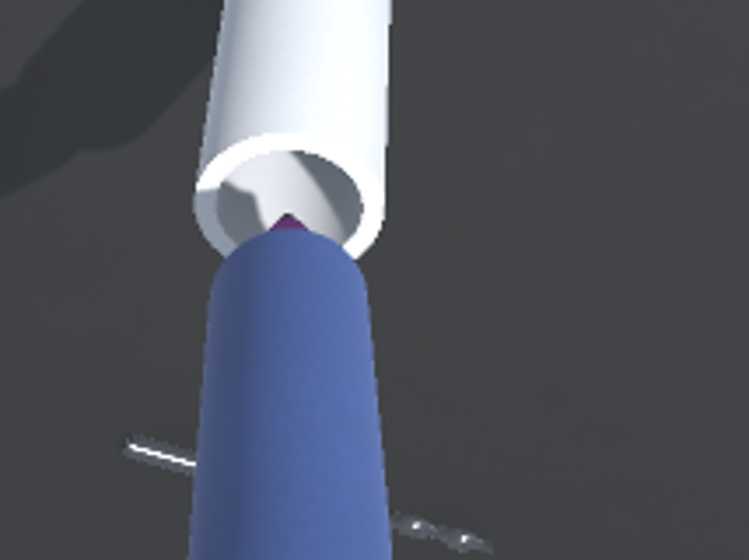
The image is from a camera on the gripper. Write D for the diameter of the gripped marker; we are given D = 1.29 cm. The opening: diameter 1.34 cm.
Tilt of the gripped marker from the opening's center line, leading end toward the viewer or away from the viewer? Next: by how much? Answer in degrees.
19.9° away

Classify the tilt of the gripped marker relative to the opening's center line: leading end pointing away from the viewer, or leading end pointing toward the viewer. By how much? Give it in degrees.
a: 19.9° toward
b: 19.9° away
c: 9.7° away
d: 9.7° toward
b

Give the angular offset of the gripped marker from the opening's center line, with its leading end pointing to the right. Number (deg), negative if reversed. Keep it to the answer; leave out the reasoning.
-2.3
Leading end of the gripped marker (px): (287, 220)
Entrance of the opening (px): (289, 207)
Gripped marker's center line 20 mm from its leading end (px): (288, 322)
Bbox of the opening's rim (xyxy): [215, 150, 362, 261]
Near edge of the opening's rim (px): (294, 150)
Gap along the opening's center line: 0.17 cm
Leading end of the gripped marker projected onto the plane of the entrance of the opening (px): (289, 207)
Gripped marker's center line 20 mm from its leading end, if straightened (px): (272, 394)
